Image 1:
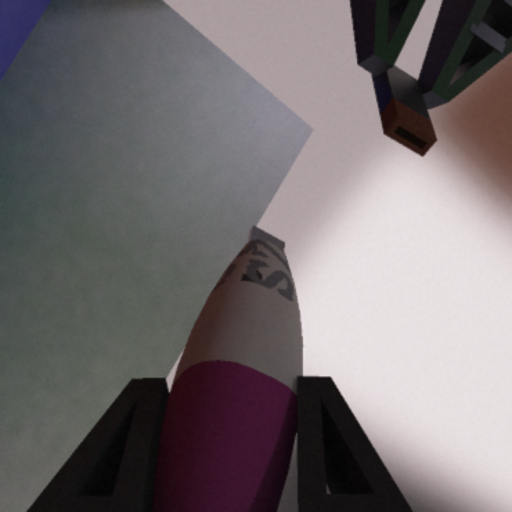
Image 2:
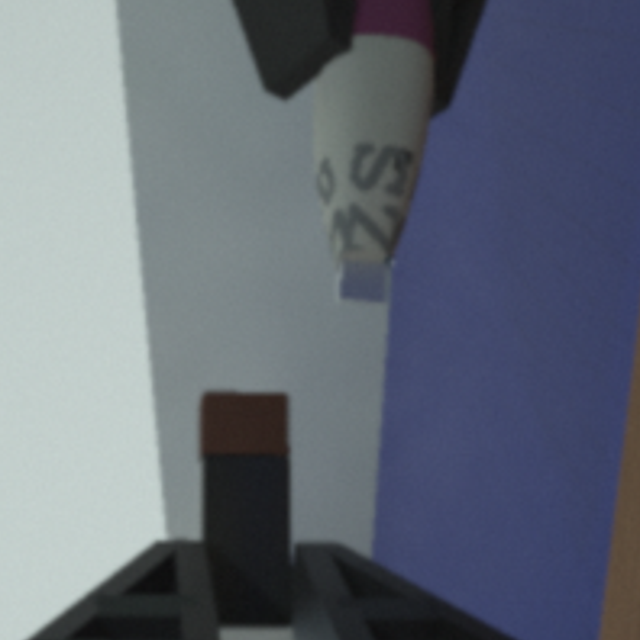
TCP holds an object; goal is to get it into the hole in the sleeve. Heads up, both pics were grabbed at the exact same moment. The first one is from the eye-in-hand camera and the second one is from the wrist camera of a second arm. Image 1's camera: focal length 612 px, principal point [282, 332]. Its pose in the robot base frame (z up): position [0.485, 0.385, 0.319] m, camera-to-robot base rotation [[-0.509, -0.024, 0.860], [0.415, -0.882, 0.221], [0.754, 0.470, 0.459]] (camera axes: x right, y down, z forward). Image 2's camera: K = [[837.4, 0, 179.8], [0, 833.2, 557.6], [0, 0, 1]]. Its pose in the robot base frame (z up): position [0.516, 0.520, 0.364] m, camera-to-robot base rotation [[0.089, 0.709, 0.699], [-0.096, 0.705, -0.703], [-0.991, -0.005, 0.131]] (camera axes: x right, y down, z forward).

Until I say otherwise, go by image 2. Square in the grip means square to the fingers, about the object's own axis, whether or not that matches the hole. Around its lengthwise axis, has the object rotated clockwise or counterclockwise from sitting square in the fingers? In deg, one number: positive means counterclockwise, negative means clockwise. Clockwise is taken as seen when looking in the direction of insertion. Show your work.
Across its leading end, its midline runs from [338, 300] to [384, 305]
Square in the fingers, that would run from [344, 294] to [377, 310]
So it's rolled about 32° clockwise
So: -32
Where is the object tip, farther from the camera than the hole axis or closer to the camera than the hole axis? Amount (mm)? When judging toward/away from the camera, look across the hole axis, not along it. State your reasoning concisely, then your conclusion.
Image 2: leading end at [361, 303], hole at [243, 396]
Image 1: leading end at [267, 235], hole at [410, 137]
Let g be the gap along the axis, d the offset away from image 2's camera, and s the offset to the right in image 2
s ≈ 13.4 mm
In image 2 it looks 11.6 mm out along the axis: 0.95 g - 0.32 d + 0.03 s = 11.6
In image 1 it looks -25.0 mm across the axis (right is positive): -0.9 d - 0.43 s = -25.0
Solving: g = 19.0 mm, d = 21.4 mm
So: farther, 21.4 mm
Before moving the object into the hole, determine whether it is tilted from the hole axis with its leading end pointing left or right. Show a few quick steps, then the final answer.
Leading end at [361, 303]
30 mm back along its center line: [371, 98]
If it were straight, that would be at [356, 90]
The difference has a component of 16.2 px right
At about 7.66 px/mm, that's 16.2 / 7.66 = 2.1 mm
Its back end leans asin(2.1 / 30) = 4° that way, so its leading end points left
So: left
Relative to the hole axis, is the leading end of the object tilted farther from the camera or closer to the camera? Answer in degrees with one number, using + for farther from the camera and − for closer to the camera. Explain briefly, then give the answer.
Leading end at [361, 303]
30 mm back along its center line: [371, 98]
If it were straight, that would be at [356, 90]
The difference has a component of 9.4 px farther from the camera
At about 5.06 px/mm, that's 9.4 / 5.06 = 1.9 mm
Its back end leans asin(1.9 / 30) = 4° that way, so its leading end points closer to the camera
So: -4
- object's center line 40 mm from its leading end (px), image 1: [225, 450]
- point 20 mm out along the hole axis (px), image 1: [429, 205]
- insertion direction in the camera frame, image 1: [0.01, -0.72, 0.69]
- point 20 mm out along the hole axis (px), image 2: [243, 216]
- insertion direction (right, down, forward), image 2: [-0.01, 0.99, -0.14]
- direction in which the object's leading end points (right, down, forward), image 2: [-0.09, 0.98, -0.18]
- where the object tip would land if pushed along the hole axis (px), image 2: [364, 447]
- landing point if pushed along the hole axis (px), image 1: [270, 170]
